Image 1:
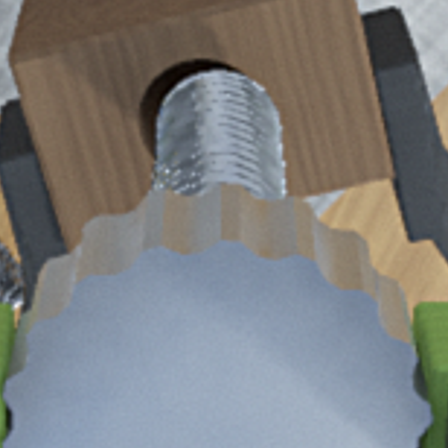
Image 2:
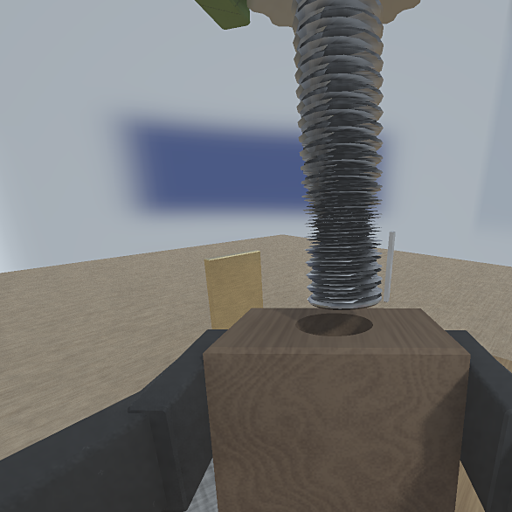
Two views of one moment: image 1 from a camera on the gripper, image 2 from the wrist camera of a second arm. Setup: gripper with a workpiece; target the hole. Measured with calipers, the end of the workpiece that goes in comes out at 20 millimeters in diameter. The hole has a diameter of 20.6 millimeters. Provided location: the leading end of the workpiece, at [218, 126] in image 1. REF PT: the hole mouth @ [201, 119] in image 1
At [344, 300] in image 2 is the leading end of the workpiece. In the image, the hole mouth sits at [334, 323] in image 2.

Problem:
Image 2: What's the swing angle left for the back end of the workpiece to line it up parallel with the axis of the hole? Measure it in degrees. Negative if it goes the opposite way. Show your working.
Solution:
Tip at [344, 300]
50 mm back along its center line: [339, 87]
If it were straight, that would be at [346, 88]
The difference has a component of 7.2 px left
At about 4.38 px/mm, that's 7.2 / 4.38 = 1.6 mm
Its back end leans asin(1.6 / 50) = 2° that way, so its tip points right
Answer: -2
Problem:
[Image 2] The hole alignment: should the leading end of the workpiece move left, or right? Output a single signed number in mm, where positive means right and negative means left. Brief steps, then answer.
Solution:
Tip at [344, 300], hole at [334, 323]
Gap along the axis ≈ 6.0 mm
Pushed straight in, it lands at [344, 322]
Its miss has a component of 10.6 px right
Scale that way ≈ 3.73 px/mm
Offset = 10.6 / 3.73 = 2.8 mm
Answer: -2.8
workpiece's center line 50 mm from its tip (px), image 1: [217, 276]
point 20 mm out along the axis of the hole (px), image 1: [203, 168]
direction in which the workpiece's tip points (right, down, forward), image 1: [0.02, -0.46, 0.89]
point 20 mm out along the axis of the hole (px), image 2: [334, 247]
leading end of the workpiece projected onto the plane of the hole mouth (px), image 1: [217, 112]
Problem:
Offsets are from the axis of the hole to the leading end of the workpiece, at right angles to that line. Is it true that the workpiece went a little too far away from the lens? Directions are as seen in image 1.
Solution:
No
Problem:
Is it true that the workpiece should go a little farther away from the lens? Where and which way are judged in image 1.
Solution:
Yes
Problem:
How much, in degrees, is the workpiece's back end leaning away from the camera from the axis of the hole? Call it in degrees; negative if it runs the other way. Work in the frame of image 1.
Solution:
1
